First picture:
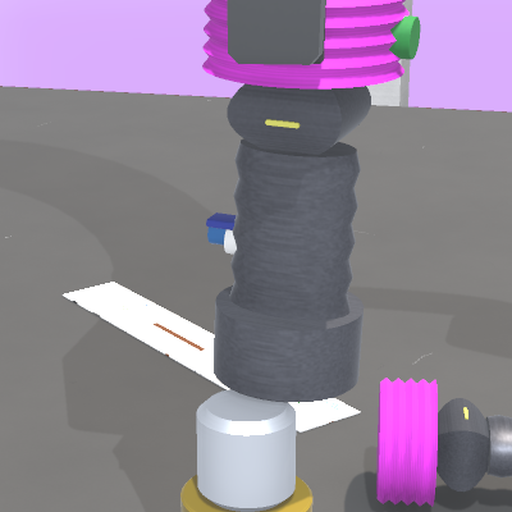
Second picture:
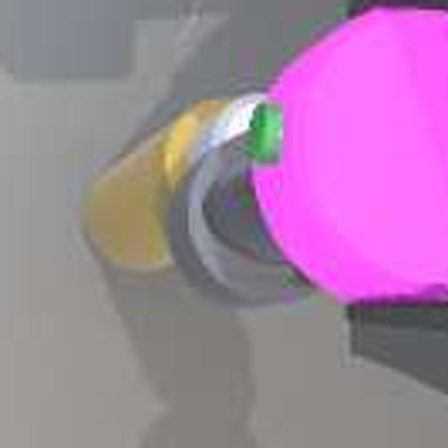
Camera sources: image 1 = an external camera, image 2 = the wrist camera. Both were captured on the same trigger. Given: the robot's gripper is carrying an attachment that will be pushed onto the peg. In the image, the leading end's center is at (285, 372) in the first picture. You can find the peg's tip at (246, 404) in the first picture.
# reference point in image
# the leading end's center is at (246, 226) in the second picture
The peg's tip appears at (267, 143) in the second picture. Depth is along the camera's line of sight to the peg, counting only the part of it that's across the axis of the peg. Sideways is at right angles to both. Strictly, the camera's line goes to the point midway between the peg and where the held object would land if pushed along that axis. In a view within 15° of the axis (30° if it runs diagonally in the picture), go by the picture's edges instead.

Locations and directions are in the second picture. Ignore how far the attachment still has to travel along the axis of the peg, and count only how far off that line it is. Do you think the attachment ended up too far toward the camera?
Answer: Yes
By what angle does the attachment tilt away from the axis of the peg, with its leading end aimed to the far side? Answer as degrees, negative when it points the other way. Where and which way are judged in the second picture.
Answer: +2.4
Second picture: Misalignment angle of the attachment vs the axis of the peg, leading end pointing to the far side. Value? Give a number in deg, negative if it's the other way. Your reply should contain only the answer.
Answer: +2.4
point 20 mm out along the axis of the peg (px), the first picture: (246, 313)
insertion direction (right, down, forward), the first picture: [0.05, 0.93, 0.36]
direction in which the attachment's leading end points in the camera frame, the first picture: [0.01, 0.93, 0.36]
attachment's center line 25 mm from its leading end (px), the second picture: (291, 207)
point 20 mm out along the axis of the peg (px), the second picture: (308, 121)
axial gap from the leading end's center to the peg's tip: 1 mm
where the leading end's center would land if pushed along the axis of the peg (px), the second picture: (245, 227)
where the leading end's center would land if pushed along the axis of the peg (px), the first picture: (285, 376)
